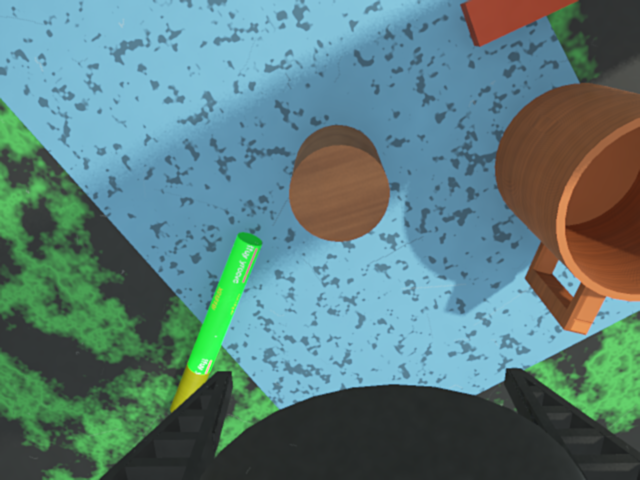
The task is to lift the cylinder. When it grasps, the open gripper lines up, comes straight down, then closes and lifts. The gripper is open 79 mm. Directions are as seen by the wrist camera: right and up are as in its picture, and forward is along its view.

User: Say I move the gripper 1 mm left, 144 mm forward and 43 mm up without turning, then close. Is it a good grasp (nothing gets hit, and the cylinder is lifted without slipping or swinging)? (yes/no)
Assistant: no

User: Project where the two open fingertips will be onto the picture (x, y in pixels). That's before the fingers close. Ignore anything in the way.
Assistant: [272, 236] and [413, 233]

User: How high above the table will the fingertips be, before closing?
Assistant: 28 mm

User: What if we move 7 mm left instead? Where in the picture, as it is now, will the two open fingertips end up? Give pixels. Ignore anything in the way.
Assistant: [208, 378] and [480, 375]

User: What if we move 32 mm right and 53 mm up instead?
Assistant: [343, 195] and [616, 190]

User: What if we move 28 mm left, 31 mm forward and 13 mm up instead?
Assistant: [166, 320] and [392, 317]

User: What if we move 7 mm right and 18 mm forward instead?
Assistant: [262, 364] and [506, 361]

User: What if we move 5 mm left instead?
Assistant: [217, 378] and [488, 375]

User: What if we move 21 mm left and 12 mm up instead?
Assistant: [161, 338] and [432, 335]
